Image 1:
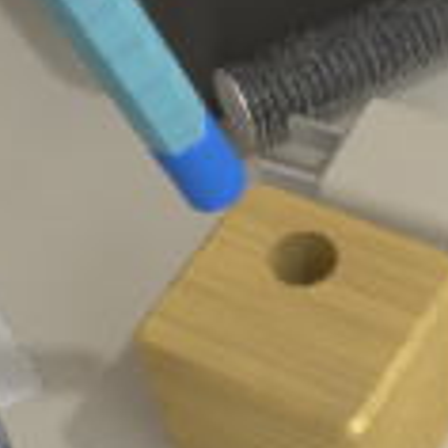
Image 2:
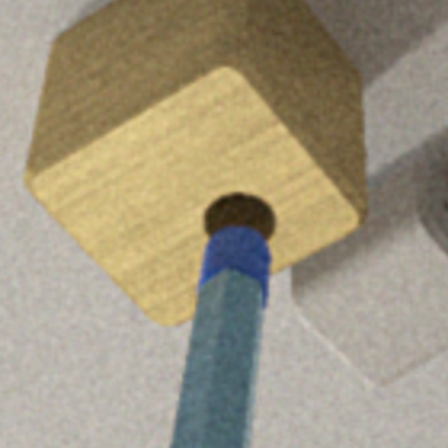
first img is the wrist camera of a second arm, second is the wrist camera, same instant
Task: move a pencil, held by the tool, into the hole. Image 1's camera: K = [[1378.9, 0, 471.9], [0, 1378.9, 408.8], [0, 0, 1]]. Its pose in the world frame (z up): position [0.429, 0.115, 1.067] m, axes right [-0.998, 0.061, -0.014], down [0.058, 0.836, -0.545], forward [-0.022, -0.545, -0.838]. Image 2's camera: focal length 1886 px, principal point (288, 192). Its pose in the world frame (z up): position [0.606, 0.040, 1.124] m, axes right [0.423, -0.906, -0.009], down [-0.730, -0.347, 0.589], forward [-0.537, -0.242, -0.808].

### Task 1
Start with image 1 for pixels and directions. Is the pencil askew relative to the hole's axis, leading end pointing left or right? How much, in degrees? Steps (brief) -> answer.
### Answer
Leading end at (217, 188)
30 mm back along its center line: (123, 51)
If it were straight, that would be at (176, 21)
The difference has a component of 58.0 px left
At about 8.33 px/mm, that's 58.0 / 8.33 = 7.0 mm
Its back end leans asin(7.0 / 30) = 13° that way, so its leading end points right
Final answer: Right, 13°
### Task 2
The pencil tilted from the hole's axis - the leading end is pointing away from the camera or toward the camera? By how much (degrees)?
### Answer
Away, 5°
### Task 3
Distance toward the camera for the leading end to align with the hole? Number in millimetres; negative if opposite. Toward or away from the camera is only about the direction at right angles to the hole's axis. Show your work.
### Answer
Image 1: leading end at (217, 188), hole at (303, 258)
Image 2: leading end at (237, 255), hole at (239, 222)
Let g be the gap along the axis, d the offset away from image 1's camera, and s the offset to the right in image 1
s ≈ -10.0 mm
In image 1 it looks 11.7 mm out along the axis: 0.64 g + 0.77 d + 0.03 s = 11.7
In image 2 it looks 0.0 mm across the axis (right is positive): 0.98 d - 0.2 s = 0.0
Solving: g = 21.2 mm, d = -2.0 mm
Final answer: -2.0
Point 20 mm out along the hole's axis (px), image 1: (286, 169)
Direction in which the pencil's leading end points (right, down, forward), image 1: [0.22, 0.41, 0.88]
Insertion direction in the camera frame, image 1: [0.01, 0.55, 0.84]
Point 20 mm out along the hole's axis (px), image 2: (235, 308)
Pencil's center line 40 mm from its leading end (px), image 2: (218, 393)
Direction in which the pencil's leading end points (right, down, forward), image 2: [0.03, -0.37, 0.93]
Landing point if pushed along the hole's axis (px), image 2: (242, 166)
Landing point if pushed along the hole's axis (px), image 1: (241, 281)
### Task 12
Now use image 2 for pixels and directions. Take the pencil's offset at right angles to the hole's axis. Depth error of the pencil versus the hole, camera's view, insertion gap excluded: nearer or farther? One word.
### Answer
nearer
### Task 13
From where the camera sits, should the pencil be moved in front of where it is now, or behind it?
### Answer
behind
